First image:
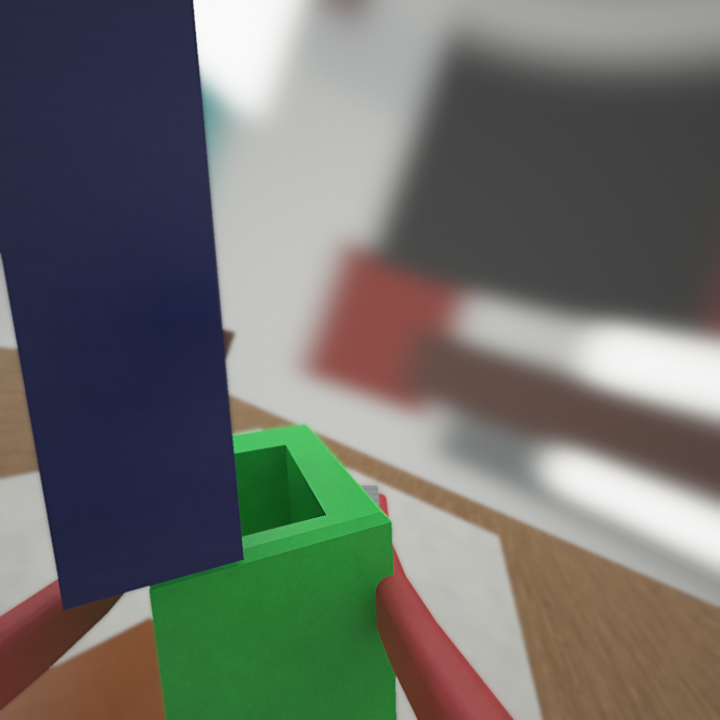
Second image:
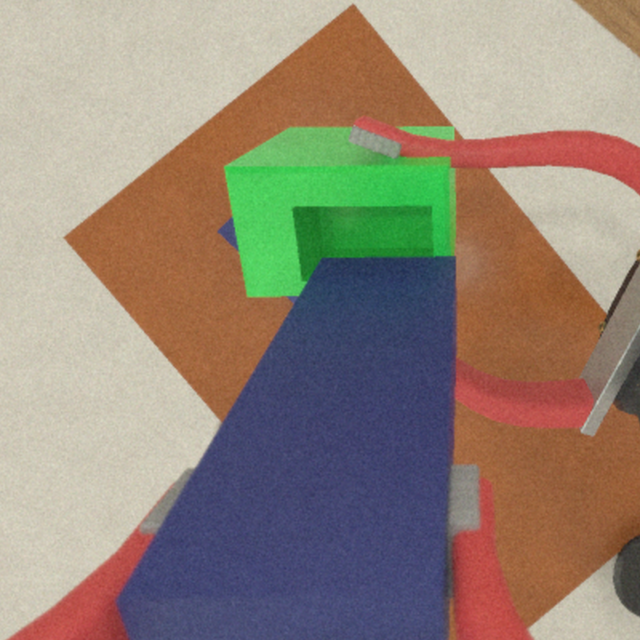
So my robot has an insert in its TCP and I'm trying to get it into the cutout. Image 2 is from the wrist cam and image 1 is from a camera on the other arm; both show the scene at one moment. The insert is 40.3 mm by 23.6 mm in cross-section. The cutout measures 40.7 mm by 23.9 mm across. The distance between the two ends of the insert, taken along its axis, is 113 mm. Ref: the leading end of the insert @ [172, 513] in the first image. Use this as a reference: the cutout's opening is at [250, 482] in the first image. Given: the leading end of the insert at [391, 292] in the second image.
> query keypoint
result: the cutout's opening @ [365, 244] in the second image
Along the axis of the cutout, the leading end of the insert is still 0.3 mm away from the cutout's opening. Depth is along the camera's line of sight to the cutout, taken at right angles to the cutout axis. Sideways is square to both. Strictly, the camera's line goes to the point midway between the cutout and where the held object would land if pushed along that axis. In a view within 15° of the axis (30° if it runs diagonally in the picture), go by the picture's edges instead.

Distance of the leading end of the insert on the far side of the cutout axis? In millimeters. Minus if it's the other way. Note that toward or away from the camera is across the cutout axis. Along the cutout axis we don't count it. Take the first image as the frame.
-6
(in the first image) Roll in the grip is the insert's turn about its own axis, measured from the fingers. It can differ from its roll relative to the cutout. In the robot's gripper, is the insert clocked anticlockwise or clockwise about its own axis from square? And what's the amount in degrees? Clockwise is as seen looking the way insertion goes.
0 degrees
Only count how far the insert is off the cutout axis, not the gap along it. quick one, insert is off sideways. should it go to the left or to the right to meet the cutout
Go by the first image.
to the right
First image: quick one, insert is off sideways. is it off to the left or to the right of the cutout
to the left
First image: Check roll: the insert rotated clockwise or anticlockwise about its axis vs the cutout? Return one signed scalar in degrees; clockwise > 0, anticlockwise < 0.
0
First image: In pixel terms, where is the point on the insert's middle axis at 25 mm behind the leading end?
[158, 390]
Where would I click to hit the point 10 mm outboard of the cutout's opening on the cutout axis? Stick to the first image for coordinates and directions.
[247, 441]
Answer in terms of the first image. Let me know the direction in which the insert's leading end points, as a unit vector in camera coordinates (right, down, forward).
[0.03, 0.99, 0.15]
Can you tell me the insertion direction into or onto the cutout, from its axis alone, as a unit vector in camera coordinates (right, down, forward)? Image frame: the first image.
[0.04, 0.99, 0.15]
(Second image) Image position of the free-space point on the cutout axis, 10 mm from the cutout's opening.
[359, 257]
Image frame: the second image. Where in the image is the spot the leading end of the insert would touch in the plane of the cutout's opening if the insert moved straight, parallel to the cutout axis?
[391, 291]
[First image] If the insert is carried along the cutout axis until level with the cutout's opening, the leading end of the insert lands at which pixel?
[173, 514]
